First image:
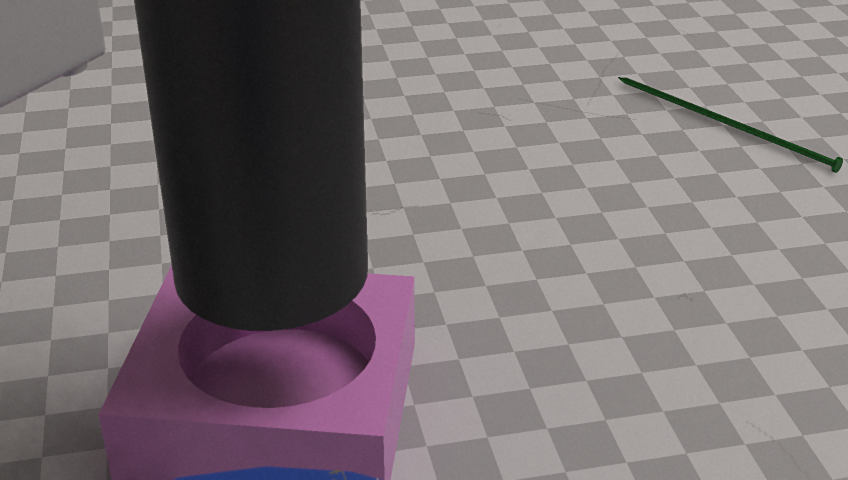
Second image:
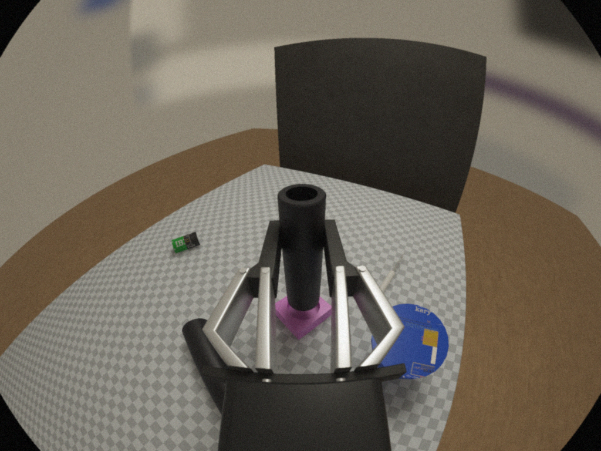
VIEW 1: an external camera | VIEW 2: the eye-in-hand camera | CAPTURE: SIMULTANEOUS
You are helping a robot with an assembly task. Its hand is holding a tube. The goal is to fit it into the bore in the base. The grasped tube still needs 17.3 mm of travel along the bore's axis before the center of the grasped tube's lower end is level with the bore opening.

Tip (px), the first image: (271, 271)
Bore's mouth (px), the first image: (277, 341)
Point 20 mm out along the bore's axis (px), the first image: (270, 259)
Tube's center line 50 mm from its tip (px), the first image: (251, 30)
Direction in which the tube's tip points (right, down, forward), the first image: [0.00, 0.83, 0.56]
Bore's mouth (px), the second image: (303, 305)
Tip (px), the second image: (303, 297)
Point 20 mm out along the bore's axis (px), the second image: (303, 296)
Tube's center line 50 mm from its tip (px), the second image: (302, 268)
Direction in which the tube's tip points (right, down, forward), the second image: [0.02, 0.82, 0.58]
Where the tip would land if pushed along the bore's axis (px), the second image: (303, 305)
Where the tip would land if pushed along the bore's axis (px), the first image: (277, 341)
